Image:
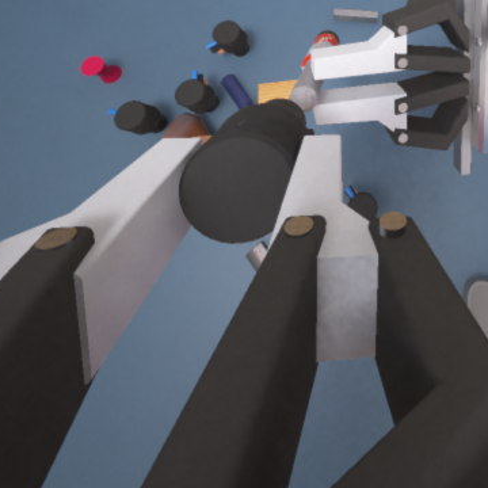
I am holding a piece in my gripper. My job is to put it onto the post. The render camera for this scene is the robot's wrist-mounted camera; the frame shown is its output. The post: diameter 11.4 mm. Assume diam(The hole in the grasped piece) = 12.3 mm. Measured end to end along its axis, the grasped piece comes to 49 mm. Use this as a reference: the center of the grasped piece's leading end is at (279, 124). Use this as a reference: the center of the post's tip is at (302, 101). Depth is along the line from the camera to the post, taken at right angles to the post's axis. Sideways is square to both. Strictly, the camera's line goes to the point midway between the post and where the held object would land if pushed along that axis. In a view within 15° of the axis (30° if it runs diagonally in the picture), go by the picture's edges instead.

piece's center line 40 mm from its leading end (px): (249, 172)
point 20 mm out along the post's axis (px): (293, 122)
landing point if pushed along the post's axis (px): (292, 98)
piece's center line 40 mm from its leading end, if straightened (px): (243, 194)
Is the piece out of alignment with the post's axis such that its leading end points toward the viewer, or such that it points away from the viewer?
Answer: away
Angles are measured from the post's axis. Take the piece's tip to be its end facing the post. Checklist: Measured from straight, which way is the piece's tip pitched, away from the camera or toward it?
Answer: The tip is pitched 8.2° away from the camera.
